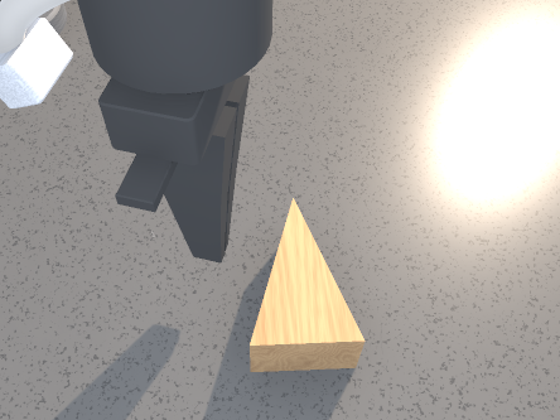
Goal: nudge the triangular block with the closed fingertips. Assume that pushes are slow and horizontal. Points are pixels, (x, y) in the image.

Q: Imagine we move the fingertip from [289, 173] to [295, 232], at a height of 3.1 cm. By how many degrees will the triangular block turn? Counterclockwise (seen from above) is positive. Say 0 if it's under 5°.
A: 0
